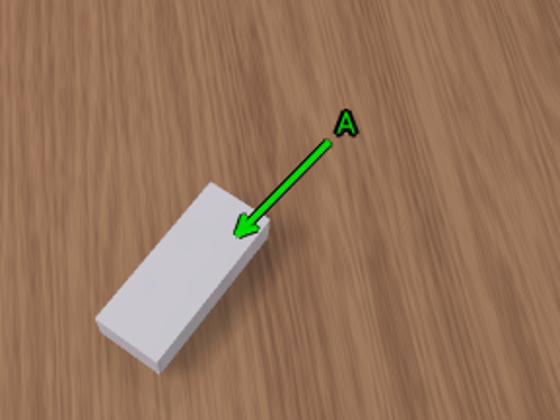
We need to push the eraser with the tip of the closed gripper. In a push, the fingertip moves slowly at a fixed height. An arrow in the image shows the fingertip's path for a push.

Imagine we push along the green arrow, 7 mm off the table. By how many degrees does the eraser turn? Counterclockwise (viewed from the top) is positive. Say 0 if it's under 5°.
0
